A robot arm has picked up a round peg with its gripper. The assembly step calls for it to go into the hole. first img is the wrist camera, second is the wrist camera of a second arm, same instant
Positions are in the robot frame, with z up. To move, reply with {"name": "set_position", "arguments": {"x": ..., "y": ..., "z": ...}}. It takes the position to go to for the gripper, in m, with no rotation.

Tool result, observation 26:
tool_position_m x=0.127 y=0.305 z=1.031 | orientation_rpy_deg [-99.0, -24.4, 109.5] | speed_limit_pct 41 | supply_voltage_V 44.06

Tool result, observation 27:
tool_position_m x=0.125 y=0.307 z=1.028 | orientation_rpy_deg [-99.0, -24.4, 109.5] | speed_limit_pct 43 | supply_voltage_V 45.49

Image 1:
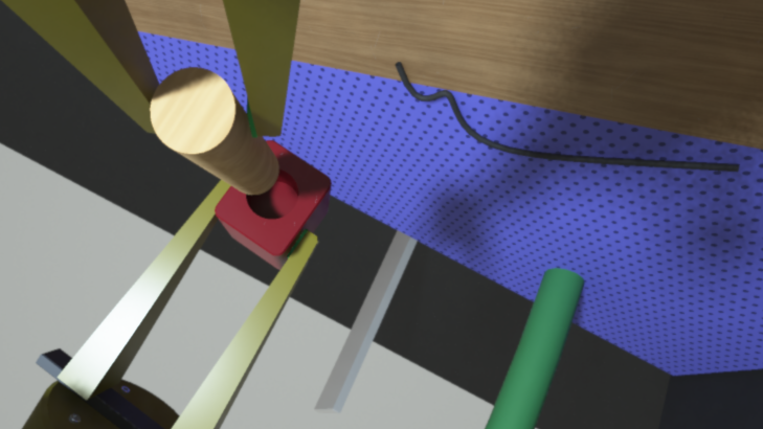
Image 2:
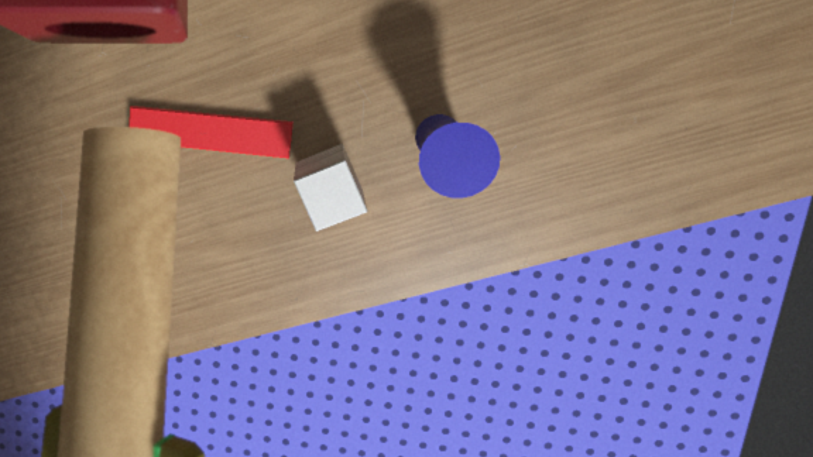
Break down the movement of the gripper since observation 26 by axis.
x=-0.002 y=0.002 z=-0.003

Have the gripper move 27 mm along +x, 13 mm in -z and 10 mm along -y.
{"name": "set_position", "arguments": {"x": 0.152, "y": 0.297, "z": 1.015}}
